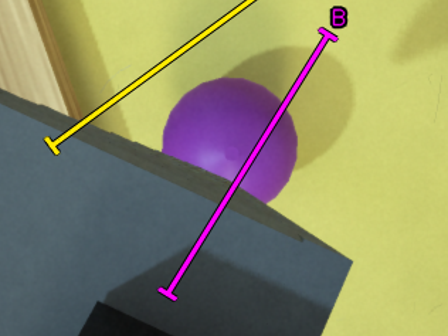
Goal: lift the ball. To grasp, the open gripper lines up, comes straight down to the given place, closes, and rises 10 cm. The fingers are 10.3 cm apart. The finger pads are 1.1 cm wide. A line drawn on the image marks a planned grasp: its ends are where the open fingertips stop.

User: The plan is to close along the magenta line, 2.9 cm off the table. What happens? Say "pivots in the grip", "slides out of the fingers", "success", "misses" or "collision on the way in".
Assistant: success
